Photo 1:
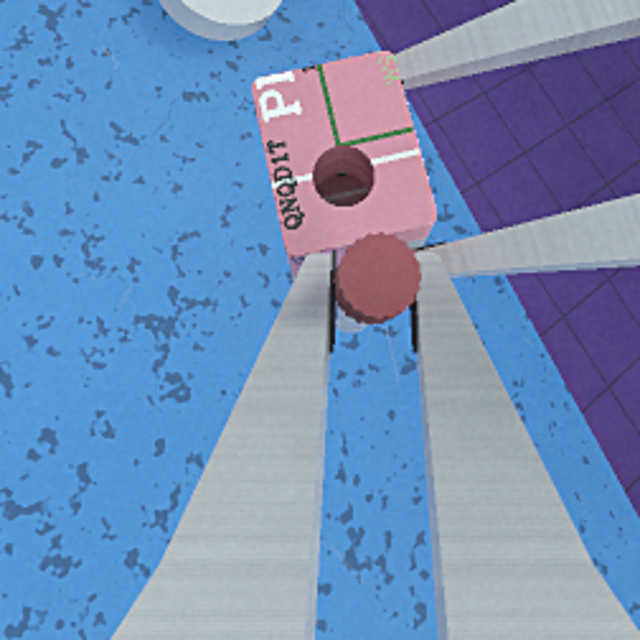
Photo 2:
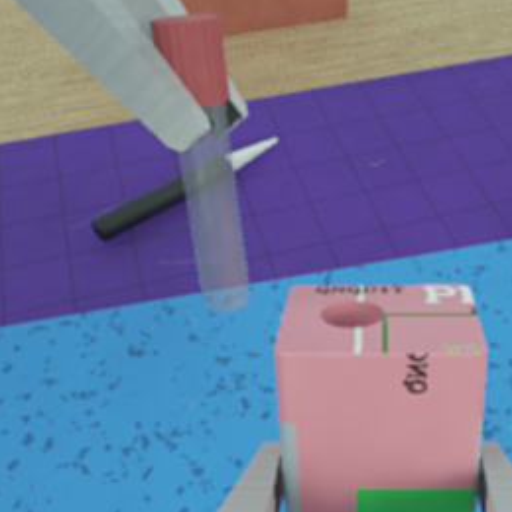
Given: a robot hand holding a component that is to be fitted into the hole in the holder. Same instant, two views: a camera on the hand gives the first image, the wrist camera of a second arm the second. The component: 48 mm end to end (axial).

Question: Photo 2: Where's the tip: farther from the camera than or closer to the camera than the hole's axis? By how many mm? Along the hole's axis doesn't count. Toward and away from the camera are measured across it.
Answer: Farther, 7.1 mm
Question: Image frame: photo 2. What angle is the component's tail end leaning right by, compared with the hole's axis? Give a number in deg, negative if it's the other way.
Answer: -3
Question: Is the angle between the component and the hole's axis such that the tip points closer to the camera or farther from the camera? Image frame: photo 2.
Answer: Farther
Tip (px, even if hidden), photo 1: (350, 307)
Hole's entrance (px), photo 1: (343, 175)
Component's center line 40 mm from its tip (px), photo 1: (373, 282)
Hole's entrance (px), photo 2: (352, 313)
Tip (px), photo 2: (227, 302)
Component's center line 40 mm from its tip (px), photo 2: (193, 74)
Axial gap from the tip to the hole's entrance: 0.4 mm
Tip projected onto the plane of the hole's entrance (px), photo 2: (227, 304)
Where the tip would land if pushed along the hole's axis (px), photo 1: (350, 308)
